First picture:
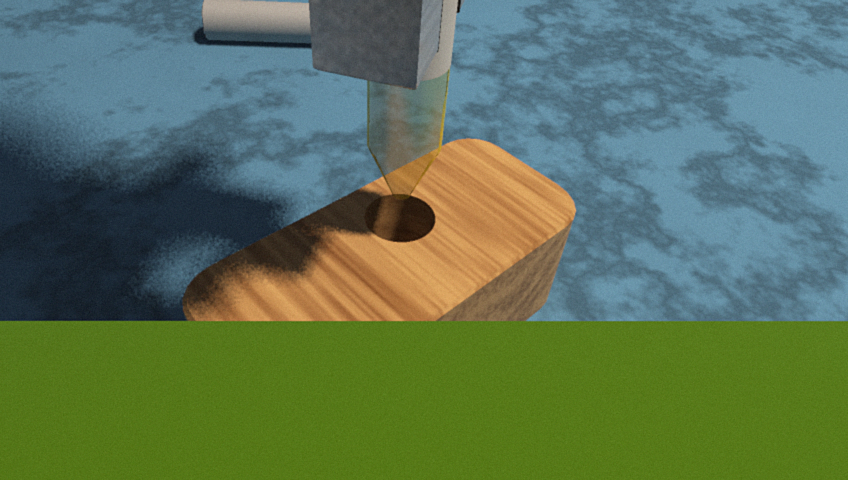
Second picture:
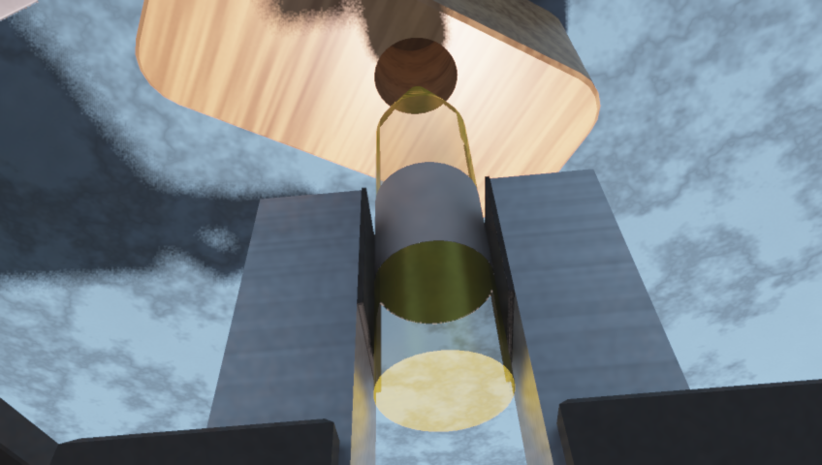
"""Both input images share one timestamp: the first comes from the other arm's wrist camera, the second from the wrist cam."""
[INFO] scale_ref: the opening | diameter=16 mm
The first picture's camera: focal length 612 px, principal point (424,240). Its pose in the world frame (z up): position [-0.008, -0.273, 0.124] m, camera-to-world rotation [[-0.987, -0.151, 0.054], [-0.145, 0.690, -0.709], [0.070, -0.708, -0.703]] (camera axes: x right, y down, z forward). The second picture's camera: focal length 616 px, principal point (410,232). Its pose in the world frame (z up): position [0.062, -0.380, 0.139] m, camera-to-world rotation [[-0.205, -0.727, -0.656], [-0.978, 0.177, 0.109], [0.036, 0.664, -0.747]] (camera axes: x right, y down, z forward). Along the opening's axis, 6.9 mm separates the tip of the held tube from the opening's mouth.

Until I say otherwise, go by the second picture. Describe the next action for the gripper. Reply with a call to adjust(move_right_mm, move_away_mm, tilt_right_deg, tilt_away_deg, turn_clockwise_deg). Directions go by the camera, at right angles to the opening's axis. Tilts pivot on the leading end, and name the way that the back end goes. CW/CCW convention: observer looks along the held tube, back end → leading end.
adjust(0.0, 0.0, 0, 0, 0)
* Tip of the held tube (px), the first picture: (401,193)
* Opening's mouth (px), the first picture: (400,217)
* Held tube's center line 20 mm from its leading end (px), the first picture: (405,115)
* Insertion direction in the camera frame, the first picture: [-0.07, 0.71, 0.70]
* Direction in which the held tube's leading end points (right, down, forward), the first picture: [-0.07, 0.71, 0.70]
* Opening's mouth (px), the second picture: (415,77)
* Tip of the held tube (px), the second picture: (417,95)
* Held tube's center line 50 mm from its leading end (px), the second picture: (435,298)
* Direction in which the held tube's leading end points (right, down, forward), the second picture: [-0.04, -0.66, 0.75]
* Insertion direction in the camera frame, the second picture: [-0.04, -0.66, 0.75]
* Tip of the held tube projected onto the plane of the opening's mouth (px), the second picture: (415,77)
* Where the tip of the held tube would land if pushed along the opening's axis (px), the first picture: (400,217)
